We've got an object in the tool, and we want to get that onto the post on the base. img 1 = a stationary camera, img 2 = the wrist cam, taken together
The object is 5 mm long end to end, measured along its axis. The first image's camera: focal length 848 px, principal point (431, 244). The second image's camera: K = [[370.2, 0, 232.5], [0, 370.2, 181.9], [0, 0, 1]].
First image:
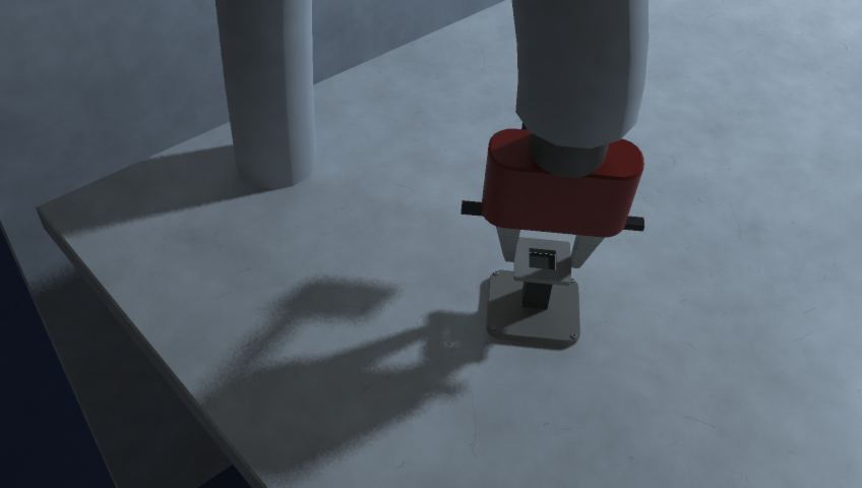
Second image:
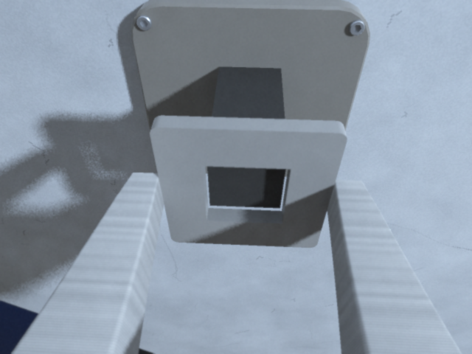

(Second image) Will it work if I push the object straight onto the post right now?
Yes. It's lined up and straight, so push it straight on.

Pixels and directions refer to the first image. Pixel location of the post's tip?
(541, 262)

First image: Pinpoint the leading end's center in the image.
(541, 263)

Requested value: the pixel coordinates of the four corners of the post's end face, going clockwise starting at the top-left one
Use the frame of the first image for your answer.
(529, 252), (554, 254), (555, 273), (528, 271)

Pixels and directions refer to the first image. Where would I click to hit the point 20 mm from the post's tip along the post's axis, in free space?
(545, 245)

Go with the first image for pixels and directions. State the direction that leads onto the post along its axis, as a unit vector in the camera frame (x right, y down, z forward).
[-0.04, 0.70, 0.71]

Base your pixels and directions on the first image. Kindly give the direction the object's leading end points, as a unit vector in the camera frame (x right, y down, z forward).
[-0.04, 0.70, 0.71]

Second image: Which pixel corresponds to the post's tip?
(245, 182)

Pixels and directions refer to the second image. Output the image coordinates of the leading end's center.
(245, 184)

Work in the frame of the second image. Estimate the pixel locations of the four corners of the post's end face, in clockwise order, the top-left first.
(206, 152), (287, 155), (280, 208), (209, 205)

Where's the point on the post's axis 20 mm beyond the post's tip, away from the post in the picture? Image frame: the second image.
(243, 244)

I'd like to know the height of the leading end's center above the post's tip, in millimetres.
0.2 mm

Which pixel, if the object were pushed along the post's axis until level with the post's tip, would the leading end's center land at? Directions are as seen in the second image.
(245, 183)

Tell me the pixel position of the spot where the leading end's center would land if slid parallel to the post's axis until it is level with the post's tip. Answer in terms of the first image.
(541, 263)

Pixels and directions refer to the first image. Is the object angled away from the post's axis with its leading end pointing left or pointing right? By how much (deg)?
0 deg
